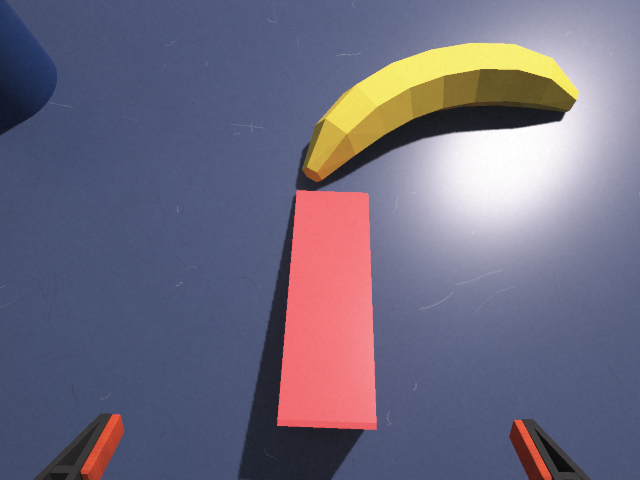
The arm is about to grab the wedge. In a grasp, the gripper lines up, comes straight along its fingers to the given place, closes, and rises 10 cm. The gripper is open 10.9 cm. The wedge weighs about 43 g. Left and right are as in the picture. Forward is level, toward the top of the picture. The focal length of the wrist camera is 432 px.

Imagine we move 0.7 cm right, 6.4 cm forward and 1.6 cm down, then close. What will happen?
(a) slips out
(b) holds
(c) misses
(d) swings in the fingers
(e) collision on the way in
c
